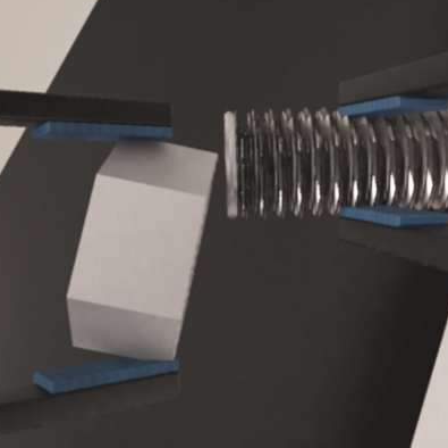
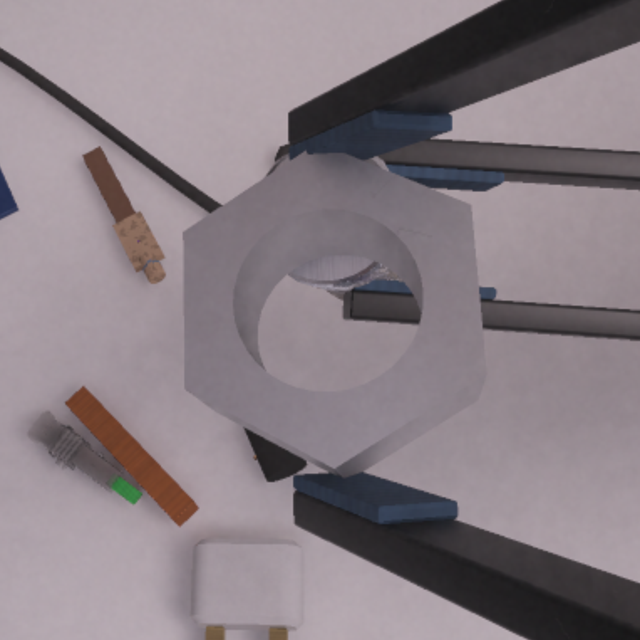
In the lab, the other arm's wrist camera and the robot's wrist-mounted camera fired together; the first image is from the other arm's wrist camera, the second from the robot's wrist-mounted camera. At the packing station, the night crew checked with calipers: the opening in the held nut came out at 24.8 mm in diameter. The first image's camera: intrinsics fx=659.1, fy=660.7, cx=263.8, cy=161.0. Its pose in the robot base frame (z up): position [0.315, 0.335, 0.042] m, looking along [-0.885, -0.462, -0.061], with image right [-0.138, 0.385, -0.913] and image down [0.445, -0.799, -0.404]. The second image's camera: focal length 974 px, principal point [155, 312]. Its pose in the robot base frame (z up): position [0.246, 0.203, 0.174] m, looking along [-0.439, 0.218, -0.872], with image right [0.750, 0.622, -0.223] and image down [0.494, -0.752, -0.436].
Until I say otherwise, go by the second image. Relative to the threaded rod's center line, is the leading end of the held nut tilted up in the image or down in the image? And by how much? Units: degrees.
14.0° down

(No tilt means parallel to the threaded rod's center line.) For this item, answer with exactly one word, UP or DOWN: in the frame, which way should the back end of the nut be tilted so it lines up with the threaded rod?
DOWN

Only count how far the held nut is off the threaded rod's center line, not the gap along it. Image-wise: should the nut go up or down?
Up

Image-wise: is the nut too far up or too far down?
Too far down

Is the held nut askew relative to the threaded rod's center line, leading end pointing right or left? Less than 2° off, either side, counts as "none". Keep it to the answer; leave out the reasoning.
none

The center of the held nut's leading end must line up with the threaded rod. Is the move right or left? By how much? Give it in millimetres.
3 mm left

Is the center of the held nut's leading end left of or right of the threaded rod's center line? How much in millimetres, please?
3 mm right
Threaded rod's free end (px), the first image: [226, 165]
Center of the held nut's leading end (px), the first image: [196, 257]
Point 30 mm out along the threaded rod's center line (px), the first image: [84, 170]
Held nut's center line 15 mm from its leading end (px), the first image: [124, 242]
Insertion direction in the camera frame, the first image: [1.00, -0.03, 0.07]
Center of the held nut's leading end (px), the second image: [339, 333]
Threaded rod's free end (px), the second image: [326, 212]
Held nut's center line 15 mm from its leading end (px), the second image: [329, 308]
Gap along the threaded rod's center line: 7 mm
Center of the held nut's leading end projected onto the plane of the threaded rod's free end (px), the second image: [343, 332]
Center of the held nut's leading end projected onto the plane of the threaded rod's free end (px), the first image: [229, 255]
